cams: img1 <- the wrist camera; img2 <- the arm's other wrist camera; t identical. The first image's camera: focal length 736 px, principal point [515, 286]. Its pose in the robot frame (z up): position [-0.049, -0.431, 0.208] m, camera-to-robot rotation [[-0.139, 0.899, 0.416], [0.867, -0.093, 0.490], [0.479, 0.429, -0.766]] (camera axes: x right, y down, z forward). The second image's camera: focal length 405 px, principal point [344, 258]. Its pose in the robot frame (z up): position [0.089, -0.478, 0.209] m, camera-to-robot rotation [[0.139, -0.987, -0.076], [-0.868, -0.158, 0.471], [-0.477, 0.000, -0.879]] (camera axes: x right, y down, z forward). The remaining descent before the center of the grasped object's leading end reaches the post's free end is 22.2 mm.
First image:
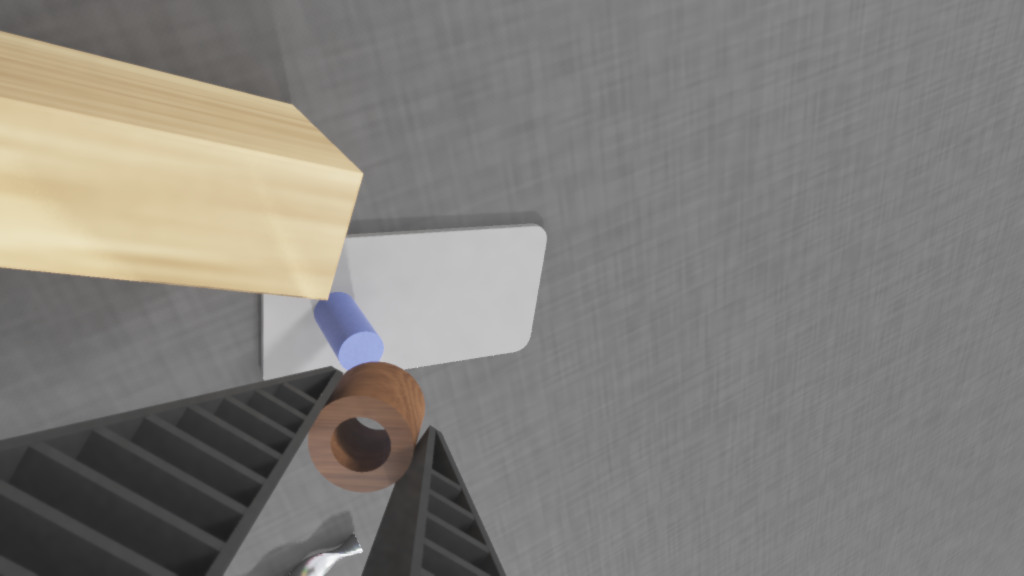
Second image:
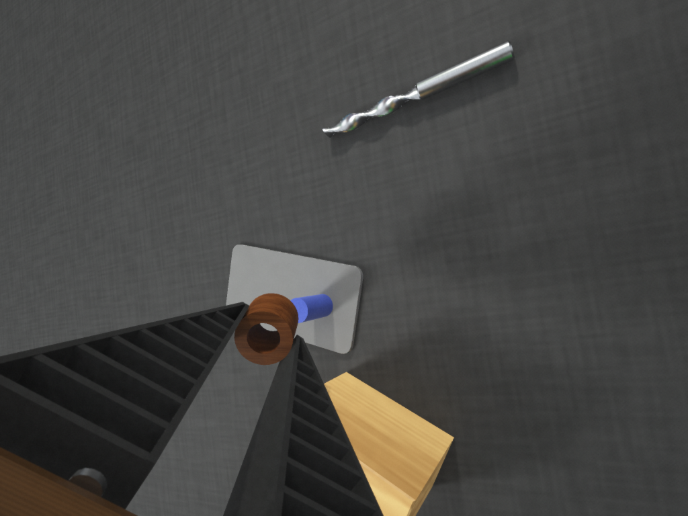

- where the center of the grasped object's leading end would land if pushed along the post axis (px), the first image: [348, 355]
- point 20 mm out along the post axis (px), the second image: [269, 316]
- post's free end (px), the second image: [297, 310]
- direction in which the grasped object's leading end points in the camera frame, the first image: [0.00, -0.25, 0.97]
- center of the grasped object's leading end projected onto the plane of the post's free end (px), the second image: [303, 311]
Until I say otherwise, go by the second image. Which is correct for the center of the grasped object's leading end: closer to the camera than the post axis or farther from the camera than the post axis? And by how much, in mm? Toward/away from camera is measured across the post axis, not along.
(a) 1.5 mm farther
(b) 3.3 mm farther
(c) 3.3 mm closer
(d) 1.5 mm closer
c
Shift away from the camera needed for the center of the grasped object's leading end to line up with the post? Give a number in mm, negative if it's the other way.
3.3
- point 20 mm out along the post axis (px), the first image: [389, 395]
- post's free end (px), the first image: [361, 352]
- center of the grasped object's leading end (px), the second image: [272, 317]
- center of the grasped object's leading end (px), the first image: [378, 405]
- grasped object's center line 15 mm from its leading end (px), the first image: [365, 434]
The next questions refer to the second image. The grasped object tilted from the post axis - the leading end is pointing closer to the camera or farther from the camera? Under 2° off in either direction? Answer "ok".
farther
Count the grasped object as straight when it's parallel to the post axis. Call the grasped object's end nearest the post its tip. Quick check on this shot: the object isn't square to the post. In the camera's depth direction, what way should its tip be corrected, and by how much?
Toward the camera, 25°
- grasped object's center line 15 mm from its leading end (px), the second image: [265, 333]
